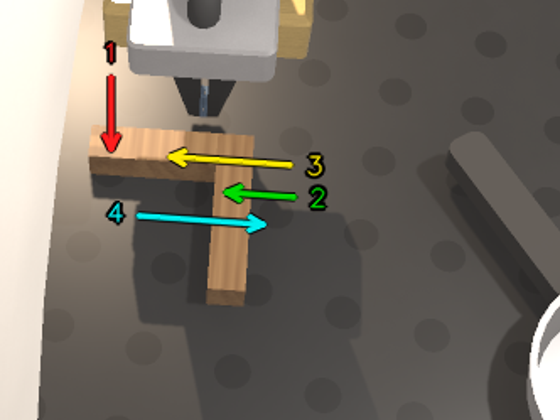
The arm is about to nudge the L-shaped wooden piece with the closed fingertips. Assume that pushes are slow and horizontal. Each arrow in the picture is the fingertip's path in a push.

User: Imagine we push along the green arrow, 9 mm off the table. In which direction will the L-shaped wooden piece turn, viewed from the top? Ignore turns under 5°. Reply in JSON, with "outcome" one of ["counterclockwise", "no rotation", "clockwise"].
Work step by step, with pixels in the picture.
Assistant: The push goes from (294, 197) to (227, 192).
In the picture, it goes mostly left.
The center of mass is at (197, 190).
The push's line passes through the center of mass.
Pushing left, through the center of mass, slides it with almost no turn.
Answer: {"outcome": "no rotation"}
